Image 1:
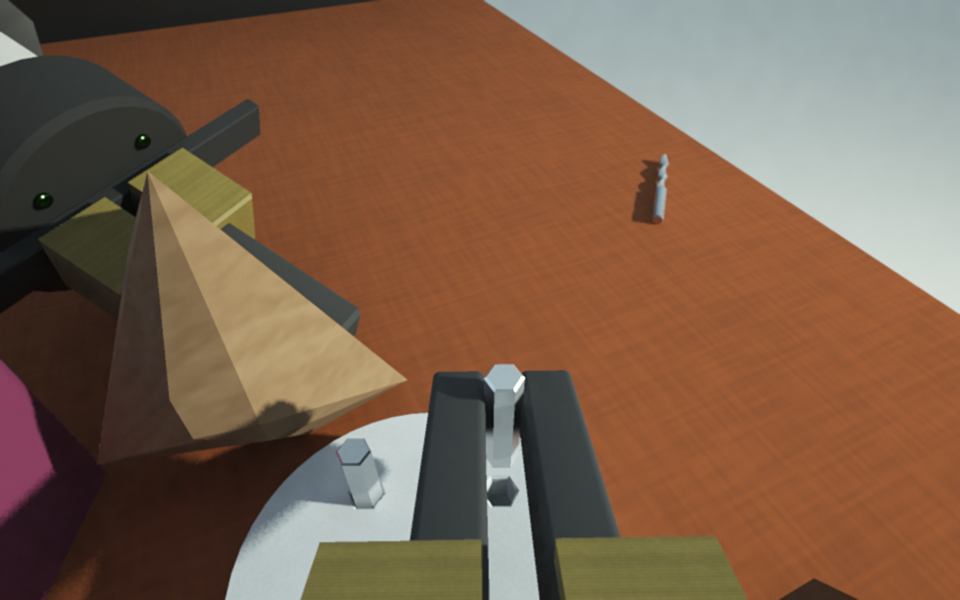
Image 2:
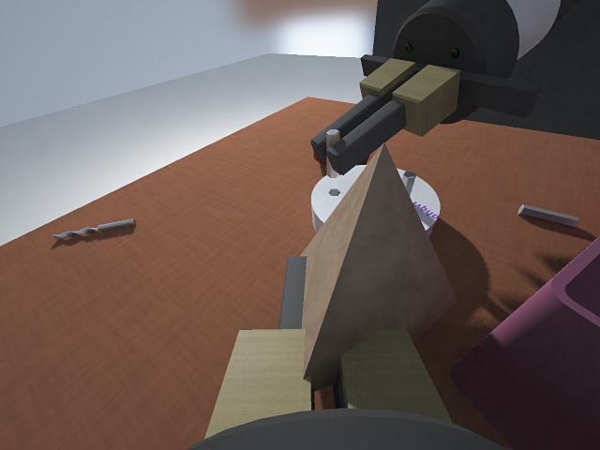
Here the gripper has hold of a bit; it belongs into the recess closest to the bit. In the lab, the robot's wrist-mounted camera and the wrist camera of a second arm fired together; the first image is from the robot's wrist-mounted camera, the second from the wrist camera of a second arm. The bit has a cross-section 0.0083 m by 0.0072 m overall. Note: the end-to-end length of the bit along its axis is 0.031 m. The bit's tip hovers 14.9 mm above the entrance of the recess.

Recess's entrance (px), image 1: (500, 491)
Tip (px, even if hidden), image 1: (501, 455)
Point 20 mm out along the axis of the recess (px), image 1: (502, 450)
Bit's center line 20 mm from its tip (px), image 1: (503, 407)
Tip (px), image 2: (332, 175)
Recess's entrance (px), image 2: (334, 192)
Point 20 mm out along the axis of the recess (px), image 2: (335, 168)
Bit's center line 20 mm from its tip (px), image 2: (333, 148)
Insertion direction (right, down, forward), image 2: [0.07, 0.71, 0.70]
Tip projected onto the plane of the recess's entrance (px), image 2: (332, 193)
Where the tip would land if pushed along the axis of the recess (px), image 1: (499, 485)
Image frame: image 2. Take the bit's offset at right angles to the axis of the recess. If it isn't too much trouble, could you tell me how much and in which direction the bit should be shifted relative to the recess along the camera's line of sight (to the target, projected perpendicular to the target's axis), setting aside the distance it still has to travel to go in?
1 mm away from the camera
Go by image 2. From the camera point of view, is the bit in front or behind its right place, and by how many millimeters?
In front, 1 mm
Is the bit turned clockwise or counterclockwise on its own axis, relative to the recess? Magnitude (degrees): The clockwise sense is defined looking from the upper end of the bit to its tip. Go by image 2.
0°
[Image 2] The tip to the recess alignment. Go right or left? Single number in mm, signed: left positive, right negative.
-1
